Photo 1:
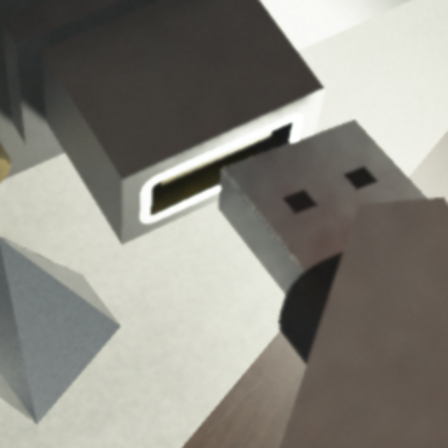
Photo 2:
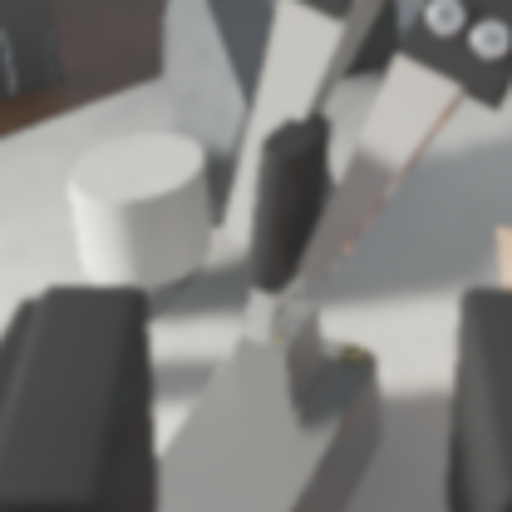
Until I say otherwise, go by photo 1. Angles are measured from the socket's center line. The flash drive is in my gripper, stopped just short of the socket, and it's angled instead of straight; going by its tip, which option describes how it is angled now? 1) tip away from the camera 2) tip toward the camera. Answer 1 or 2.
1
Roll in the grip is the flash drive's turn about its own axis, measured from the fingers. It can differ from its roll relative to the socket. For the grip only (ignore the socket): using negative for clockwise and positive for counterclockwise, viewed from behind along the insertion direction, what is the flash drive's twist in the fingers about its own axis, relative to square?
-5.9°
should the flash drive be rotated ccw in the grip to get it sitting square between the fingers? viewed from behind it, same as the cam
yes
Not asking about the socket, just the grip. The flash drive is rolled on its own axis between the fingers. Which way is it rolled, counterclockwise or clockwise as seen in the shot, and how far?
Clockwise, 5.9°
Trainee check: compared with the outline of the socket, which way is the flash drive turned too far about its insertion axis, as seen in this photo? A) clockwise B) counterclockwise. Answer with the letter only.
A
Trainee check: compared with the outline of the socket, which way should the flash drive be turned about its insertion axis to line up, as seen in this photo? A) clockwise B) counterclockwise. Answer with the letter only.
B
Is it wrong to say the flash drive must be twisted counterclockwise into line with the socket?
No
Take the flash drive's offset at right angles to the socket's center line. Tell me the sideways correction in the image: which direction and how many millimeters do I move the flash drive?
Left, 4.3 mm
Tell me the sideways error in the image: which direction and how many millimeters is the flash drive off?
Right, 4.3 mm
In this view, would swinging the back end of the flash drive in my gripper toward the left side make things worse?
No
